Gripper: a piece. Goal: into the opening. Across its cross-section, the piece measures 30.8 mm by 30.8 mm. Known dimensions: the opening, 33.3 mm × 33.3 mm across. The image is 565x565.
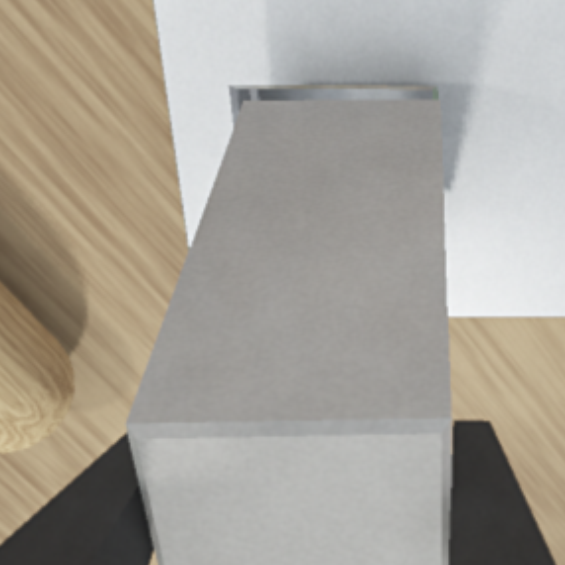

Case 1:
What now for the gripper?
Swing the piece's rear end 4° left and 4° toward the camera, pivoting on its tip. Shift the piece 1.5 mm left and 4.5 mm away from the camera. Then guide it straight in.
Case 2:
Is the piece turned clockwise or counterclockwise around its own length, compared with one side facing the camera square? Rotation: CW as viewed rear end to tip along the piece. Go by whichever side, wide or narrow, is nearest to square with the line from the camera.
counterclockwise
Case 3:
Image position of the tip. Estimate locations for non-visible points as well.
[348, 183]
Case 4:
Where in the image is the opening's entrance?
[339, 182]
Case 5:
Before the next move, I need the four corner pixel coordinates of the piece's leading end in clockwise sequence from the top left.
[251, 103], [434, 103], [435, 256], [269, 257]
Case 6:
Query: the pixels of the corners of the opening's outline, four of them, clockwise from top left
[234, 90], [432, 91], [434, 266], [254, 265]
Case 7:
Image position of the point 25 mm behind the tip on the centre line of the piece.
[337, 264]
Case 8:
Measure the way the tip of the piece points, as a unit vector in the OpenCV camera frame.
[-0.05, -0.55, 0.83]
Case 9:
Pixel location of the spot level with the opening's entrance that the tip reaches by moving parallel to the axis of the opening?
[354, 162]
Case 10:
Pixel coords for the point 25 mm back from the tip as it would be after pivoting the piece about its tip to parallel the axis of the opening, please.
[329, 250]
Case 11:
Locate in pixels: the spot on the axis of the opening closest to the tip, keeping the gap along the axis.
[332, 204]
